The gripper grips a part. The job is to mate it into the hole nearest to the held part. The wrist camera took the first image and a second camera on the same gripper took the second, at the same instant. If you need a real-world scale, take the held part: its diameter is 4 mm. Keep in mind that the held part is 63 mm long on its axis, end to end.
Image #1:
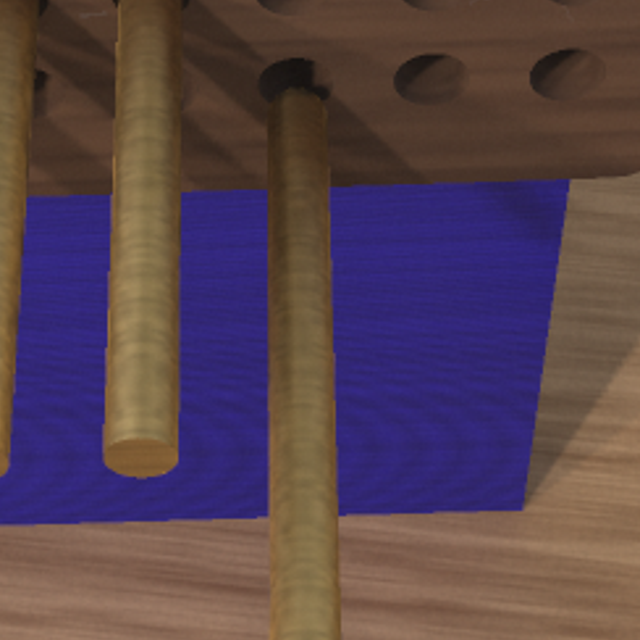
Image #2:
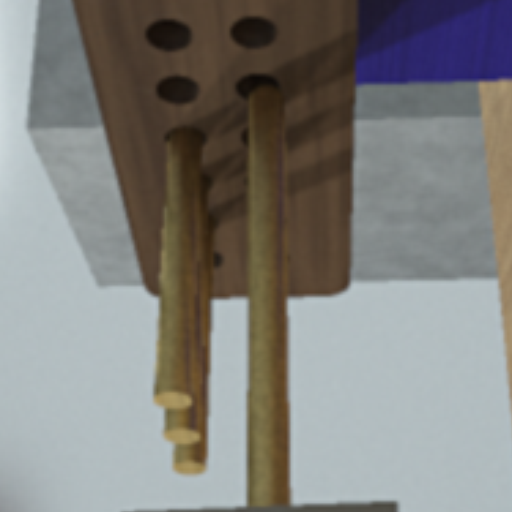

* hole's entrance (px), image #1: [296, 84]
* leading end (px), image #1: [296, 95]
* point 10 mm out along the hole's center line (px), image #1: [300, 201]
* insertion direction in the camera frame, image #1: [-0.02, -0.80, 0.60]
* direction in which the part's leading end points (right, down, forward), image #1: [0.00, -0.80, 0.60]
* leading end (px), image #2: [266, 88]
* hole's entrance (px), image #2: [258, 87]
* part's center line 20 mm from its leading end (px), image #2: [267, 237]
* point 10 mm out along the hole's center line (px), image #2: [257, 158]
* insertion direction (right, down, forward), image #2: [0.02, -0.82, 0.57]
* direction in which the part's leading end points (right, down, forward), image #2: [0.01, -0.83, 0.56]
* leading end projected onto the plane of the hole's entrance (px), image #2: [266, 87]
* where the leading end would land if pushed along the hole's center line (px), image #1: [296, 94]

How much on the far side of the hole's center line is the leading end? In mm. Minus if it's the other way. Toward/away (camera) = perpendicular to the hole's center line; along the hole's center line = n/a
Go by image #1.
1.0

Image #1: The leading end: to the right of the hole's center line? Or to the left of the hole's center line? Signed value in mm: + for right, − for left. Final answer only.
0.0

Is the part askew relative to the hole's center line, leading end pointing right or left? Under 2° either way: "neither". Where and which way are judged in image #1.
neither

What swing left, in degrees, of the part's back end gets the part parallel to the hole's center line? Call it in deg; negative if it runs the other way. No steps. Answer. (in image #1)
-1
